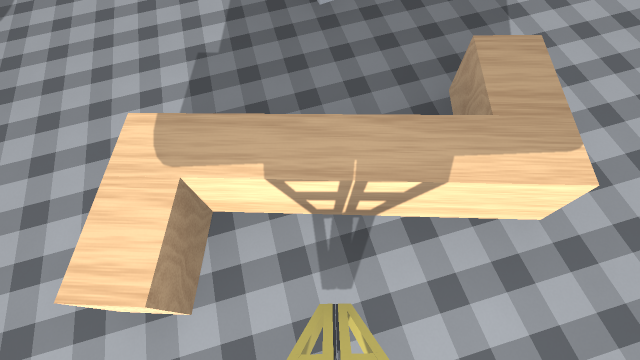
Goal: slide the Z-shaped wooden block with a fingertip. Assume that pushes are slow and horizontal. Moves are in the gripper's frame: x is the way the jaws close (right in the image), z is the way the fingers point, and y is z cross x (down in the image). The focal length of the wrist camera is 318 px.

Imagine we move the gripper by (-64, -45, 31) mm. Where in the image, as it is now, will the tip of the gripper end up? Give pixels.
(182, 177)

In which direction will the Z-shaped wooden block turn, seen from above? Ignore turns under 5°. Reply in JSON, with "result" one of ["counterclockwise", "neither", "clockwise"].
{"result": "clockwise"}

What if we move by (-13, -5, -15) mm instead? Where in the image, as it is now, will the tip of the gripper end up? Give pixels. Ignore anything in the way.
(291, 322)
